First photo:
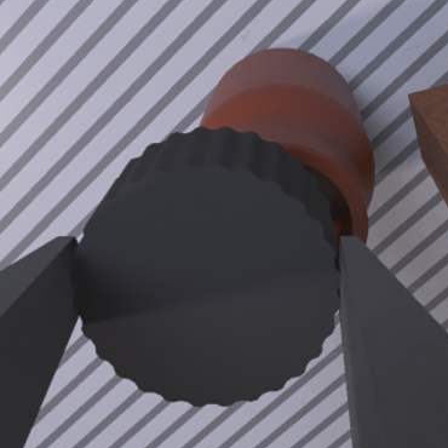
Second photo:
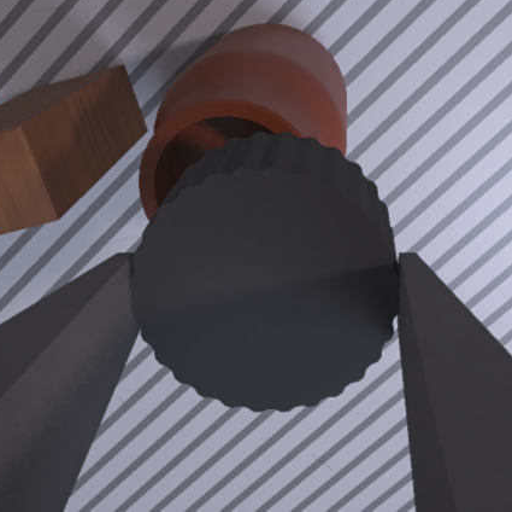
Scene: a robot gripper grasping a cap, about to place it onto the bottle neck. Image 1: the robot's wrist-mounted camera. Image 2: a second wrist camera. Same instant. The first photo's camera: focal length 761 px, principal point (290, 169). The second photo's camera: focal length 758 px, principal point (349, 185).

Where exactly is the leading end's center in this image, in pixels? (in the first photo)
(218, 238)

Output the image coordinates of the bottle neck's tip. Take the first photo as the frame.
(279, 230)

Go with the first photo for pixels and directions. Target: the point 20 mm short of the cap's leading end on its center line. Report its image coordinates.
(207, 285)

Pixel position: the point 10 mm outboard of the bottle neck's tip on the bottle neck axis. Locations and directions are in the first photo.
(278, 249)

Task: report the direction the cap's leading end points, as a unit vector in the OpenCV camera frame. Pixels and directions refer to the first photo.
[0.00, -0.32, 0.95]

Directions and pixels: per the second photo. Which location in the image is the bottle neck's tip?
(229, 189)

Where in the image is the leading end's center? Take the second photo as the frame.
(277, 244)

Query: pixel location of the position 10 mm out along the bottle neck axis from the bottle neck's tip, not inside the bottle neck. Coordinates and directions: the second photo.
(222, 206)

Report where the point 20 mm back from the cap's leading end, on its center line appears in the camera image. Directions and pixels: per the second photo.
(266, 290)

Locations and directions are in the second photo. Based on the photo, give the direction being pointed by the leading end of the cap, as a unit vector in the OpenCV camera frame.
[0.00, -0.32, 0.95]

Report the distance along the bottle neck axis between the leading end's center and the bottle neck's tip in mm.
17 mm

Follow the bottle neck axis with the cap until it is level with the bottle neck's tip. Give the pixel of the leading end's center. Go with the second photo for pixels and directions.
(284, 213)

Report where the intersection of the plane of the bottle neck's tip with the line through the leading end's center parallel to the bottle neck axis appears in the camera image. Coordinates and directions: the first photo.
(225, 206)

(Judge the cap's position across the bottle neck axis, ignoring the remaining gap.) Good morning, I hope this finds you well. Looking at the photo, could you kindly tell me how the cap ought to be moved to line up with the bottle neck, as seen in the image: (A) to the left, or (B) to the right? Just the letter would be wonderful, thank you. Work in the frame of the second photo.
A

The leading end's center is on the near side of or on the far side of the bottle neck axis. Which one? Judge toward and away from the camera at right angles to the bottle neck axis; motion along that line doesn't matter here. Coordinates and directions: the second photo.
far side

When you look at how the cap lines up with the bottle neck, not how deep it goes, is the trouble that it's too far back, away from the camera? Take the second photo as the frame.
Yes
